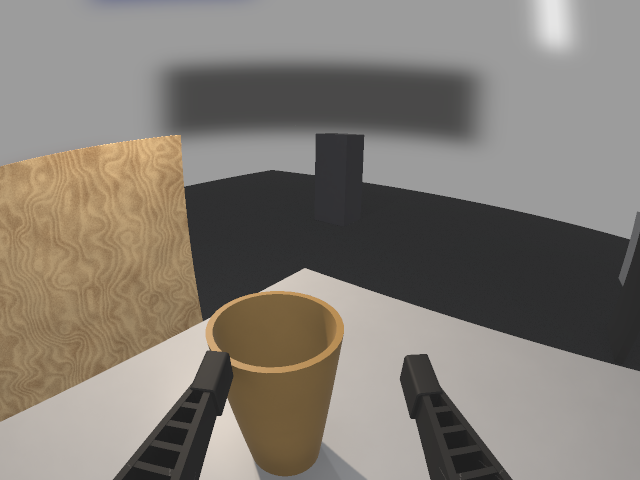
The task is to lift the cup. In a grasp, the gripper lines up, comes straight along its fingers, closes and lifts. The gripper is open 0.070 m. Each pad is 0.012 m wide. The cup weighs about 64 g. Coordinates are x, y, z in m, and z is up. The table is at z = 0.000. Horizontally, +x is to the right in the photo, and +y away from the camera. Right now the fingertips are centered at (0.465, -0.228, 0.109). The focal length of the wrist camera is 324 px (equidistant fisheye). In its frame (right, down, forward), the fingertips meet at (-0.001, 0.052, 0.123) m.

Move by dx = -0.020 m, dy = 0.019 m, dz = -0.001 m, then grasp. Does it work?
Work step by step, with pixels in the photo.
Open fingertips: (200, 335) and (349, 342)
Their height above the table: 0.108 m
Way in: clear.
The fingers overlap it by 0.023 m from their tips.
Width at the pads: 0.061 m
Once gripped, the pads press on it about 20° from head-on.
Weight: about 64 g
Center of mass: (280, 400)
The pads can hold that.
Answer: Yes
